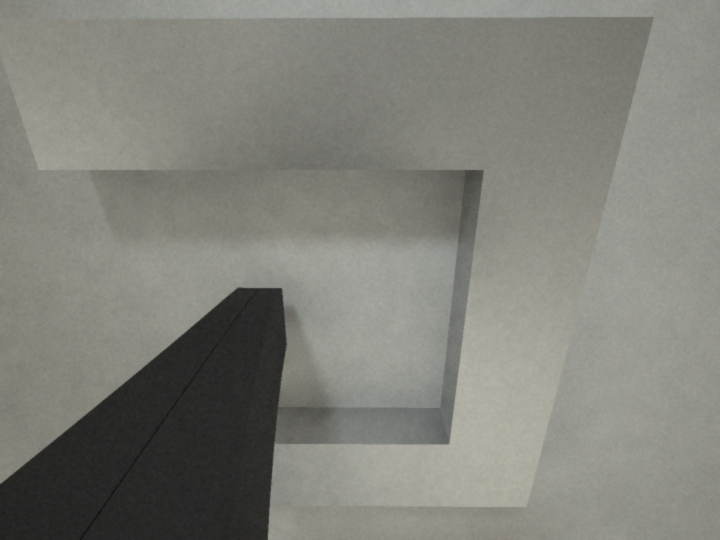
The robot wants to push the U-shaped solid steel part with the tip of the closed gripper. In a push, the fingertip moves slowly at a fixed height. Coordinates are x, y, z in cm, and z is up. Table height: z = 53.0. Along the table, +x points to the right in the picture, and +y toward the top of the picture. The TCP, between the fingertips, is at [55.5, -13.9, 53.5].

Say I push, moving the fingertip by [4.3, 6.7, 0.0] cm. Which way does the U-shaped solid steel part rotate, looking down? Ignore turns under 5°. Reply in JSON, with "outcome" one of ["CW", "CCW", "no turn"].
{"outcome": "CW"}

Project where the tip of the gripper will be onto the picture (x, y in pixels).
[436, 44]

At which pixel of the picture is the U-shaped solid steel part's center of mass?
[375, 314]

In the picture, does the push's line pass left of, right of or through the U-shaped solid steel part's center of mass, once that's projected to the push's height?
Left of it

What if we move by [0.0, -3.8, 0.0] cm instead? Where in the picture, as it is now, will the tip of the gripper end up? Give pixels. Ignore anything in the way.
[276, 418]

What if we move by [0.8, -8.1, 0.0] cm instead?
[308, 506]
